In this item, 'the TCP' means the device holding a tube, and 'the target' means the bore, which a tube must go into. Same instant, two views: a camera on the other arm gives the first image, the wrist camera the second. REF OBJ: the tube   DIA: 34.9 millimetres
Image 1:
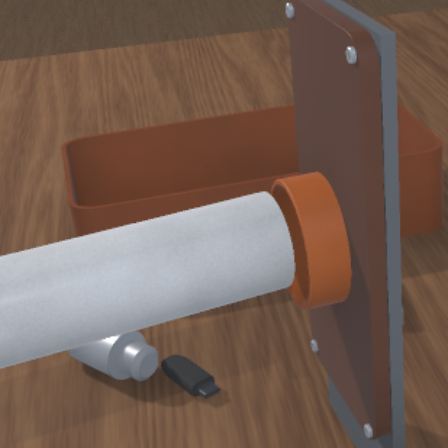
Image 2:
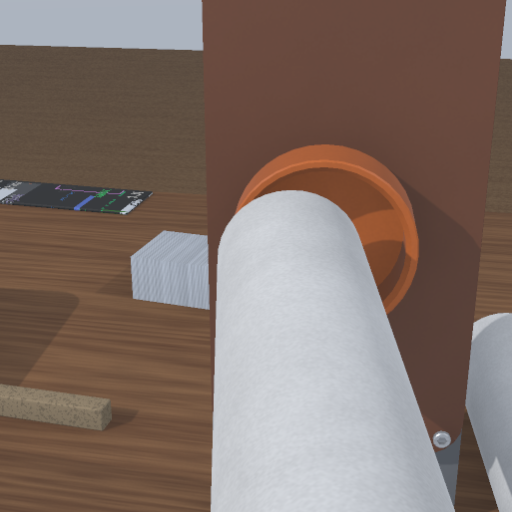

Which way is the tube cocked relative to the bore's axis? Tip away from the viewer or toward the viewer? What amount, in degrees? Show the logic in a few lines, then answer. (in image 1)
If it were straight, the tube would be seen about 77° from end-on
It's seen about 72° from end-on
Its rear end leans 77 - 72 = 5° toward the viewer, so its tip points away from the viewer
Answer: Away, 5°
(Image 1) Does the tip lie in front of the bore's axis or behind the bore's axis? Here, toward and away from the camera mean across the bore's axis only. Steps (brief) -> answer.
Image 1: tip at (274, 239), bore at (289, 245)
Image 2: tip at (289, 259), bore at (322, 252)
Let g be the gap along the axis, d the offset away from image 1's camera, and s the offset downward in image 1
s ≈ -3.0 mm
In image 1 it looks 4.6 mm out along the axis: 0.97 g + 0.23 d = 4.6
In image 2 it looks -7.8 mm across the axis (right is positive): -0.87 d + 0.49 s = -7.8
Solving: g = 3.0 mm, d = 7.3 mm
Answer: Behind
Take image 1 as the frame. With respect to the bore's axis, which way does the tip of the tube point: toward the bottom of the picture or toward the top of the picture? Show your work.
Tip at (274, 239)
50 mm back along its center line: (137, 275)
If it were straight, that would be at (134, 268)
The difference has a component of 7.7 px toward the bottom of the picture
At about 2.96 px/mm, that's 7.7 / 2.96 = 2.6 mm
Its rear end leans asin(2.6 / 50) = 3° that way, so its tip points toward the top of the picture
Answer: Up
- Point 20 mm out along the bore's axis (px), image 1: (233, 256)
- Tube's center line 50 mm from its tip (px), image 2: (304, 354)
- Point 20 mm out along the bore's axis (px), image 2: (320, 284)
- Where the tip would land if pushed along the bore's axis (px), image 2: (290, 254)
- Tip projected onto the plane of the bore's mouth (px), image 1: (282, 237)
